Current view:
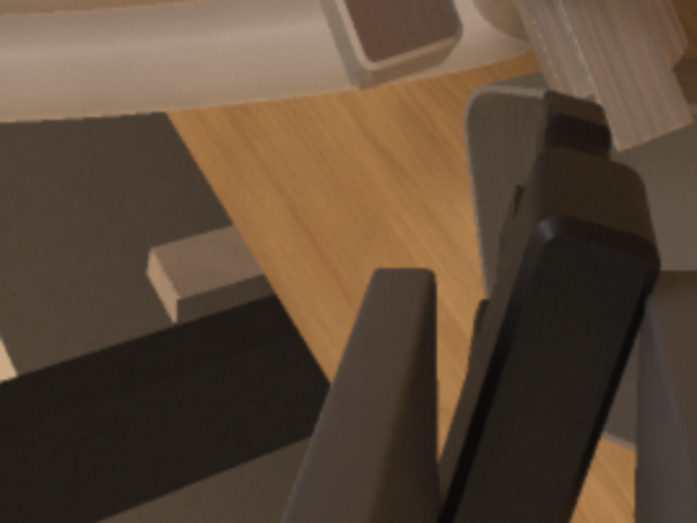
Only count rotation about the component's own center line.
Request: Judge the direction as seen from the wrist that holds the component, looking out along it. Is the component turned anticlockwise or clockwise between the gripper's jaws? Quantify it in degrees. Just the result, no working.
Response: Clockwise, 16.2°

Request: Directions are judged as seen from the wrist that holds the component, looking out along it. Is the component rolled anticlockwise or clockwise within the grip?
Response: Clockwise

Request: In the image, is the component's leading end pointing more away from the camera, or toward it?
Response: Away

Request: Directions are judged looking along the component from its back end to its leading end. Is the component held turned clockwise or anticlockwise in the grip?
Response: Clockwise

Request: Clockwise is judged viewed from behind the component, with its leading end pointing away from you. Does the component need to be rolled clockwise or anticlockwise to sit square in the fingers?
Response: Anticlockwise
